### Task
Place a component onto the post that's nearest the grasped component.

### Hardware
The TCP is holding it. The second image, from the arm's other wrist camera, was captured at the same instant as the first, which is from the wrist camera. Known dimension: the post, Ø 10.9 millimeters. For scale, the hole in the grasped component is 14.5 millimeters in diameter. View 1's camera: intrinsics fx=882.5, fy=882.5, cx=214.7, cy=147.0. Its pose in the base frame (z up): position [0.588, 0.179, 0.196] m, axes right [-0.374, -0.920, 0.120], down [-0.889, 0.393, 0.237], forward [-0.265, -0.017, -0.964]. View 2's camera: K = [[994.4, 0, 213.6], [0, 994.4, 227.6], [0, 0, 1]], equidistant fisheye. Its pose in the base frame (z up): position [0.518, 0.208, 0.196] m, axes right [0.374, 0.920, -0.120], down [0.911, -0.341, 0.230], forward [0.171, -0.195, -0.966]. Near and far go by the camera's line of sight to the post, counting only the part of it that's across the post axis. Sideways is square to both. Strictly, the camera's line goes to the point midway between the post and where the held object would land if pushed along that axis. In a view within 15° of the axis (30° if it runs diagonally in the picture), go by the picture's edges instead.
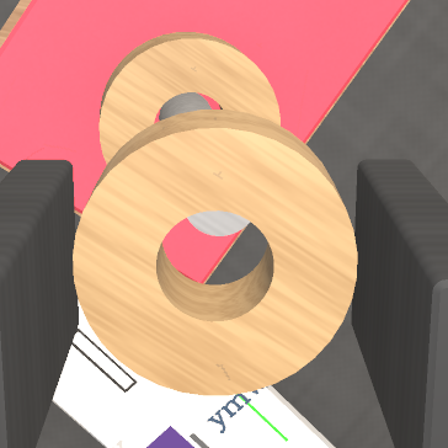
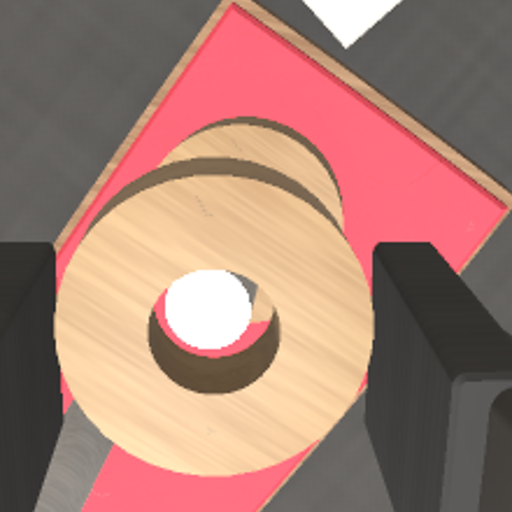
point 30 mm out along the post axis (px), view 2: (168, 402)
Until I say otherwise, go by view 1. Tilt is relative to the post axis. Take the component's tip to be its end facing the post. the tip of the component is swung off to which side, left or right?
right
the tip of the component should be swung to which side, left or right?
left
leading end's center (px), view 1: (215, 235)
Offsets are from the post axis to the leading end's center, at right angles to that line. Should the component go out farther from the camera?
No
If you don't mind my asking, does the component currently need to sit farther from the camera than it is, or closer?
closer
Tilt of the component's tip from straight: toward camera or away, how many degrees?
Away, 3°
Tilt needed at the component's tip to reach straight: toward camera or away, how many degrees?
Toward, 3°
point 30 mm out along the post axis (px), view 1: (255, 281)
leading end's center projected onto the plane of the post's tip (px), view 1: (209, 220)
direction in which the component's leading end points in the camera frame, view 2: [0.00, -0.24, 0.97]
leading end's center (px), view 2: (214, 300)
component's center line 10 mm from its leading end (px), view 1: (215, 261)
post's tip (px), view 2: (207, 308)
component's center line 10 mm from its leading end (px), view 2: (214, 328)
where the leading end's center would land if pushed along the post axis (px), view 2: (219, 285)
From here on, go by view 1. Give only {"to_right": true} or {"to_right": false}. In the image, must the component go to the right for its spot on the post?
{"to_right": true}
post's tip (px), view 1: (221, 199)
